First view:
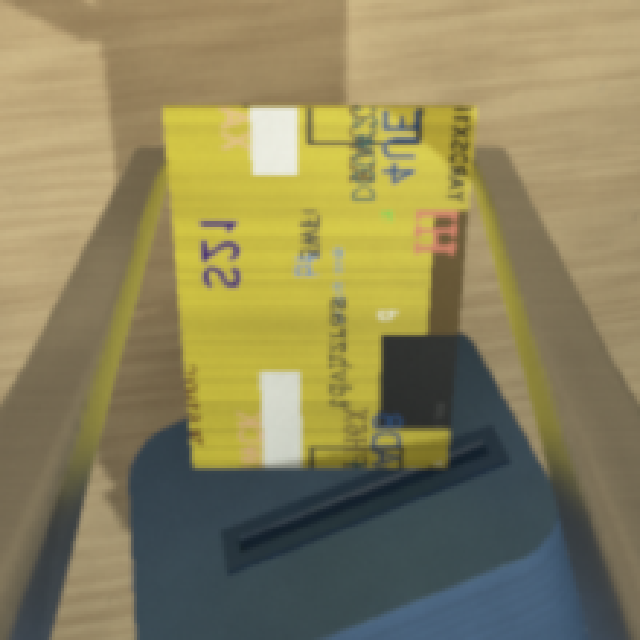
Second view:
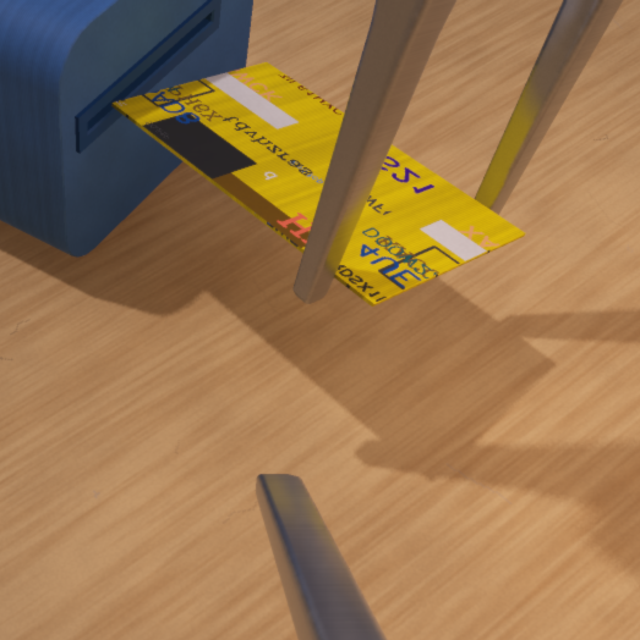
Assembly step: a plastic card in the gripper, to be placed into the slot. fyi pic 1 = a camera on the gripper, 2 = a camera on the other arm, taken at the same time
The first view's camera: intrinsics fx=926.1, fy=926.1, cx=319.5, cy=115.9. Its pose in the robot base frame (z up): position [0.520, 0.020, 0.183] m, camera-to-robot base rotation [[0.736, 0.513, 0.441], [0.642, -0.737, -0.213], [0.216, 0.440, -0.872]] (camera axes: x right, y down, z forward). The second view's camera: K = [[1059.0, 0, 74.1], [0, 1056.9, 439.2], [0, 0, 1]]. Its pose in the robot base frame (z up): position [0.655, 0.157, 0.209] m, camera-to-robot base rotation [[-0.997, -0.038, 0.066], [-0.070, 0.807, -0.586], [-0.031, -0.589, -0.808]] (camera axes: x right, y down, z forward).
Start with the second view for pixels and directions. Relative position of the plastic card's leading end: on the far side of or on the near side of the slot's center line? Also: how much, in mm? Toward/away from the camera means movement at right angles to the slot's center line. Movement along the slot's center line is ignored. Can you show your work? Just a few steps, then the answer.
The second view: tip at (192, 82), slot at (153, 69)
The first view: tip at (319, 467), slot at (363, 495)
Let g be the gap along the axis, d the offset away from the second view's camera, and s the offset downward in the second view
s ≈ -0.6 mm
In the second view it looks 10.4 mm out along the axis: 0.9 g + 0.44 d = 10.4
In the first view it looks -6.3 mm across the axis (right is positive): -0.73 d + 0.68 s = -6.3
Solving: g = 7.6 mm, d = 8.1 mm
Answer: Far side, 8.1 mm
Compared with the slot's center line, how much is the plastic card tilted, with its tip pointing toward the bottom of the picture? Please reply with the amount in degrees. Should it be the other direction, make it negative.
-10
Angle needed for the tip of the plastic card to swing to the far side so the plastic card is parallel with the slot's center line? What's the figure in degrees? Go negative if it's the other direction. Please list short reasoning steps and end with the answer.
If it were straight, the plastic card would be seen about 66° from end-on
It's seen about 53° from end-on
Its rear end leans 66 - 53 = 13° to the near side, so its tip points to the far side
Answer: -13
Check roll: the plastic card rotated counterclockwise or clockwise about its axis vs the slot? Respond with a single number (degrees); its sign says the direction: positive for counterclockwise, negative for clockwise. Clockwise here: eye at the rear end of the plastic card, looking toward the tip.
-12
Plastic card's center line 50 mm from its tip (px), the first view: (319, 276)
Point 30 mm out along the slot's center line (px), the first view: (324, 400)
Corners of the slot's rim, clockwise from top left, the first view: (239, 538), (482, 442), (487, 452), (241, 550)
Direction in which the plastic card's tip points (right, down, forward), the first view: [0.00, 0.89, 0.45]
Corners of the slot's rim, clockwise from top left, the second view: (88, 123), (213, 11), (212, 21), (88, 132)
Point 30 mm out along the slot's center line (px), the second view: (257, 111)
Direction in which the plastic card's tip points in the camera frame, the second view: [-0.60, -0.63, 0.49]
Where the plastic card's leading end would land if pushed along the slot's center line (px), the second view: (167, 72)
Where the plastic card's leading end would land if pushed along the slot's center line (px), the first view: (329, 489)
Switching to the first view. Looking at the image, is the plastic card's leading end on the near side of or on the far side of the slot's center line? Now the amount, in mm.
Far side, 5.2 mm
